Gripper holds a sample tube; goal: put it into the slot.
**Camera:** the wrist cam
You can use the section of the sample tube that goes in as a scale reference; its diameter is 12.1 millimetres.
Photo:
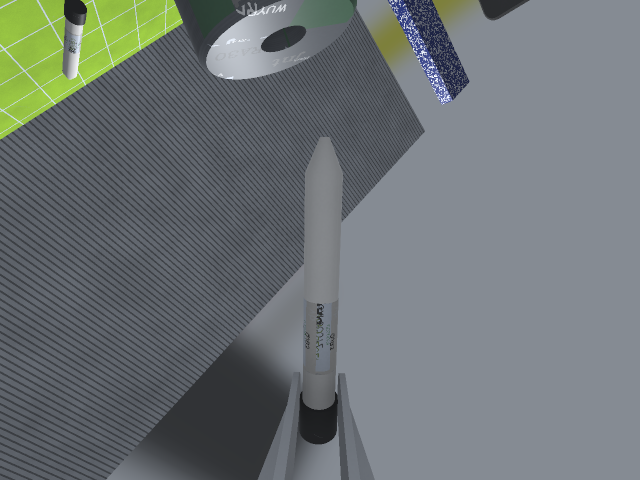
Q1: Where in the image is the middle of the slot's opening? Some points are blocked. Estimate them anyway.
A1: (283,39)
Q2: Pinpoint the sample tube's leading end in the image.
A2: (324,137)
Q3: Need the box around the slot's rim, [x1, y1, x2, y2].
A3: [261, 25, 306, 52]
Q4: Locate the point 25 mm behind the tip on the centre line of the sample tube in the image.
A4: (322,217)
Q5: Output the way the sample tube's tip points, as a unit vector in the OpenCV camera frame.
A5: [0.02, -0.98, -0.21]
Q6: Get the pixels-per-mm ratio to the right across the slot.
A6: 3.6
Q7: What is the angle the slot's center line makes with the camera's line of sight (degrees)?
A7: 70°
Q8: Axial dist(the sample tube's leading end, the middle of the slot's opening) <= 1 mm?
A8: no
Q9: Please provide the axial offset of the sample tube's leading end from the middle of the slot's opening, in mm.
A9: 28.4 mm
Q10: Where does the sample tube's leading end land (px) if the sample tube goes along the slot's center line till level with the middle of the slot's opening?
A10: (292,40)
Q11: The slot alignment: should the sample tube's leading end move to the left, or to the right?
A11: left
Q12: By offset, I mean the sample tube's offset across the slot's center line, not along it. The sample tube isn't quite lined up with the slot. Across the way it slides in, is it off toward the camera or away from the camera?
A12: away
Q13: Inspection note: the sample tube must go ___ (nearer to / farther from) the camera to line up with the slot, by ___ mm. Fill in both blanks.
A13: Nearer to, 2.8 mm
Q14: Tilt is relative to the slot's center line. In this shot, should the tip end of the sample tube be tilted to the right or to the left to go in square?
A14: It should be tilted to the left.
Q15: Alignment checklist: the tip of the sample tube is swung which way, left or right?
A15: right
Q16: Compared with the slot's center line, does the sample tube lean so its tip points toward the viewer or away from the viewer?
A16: away
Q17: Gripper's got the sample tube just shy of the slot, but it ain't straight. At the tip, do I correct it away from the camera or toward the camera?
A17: Toward
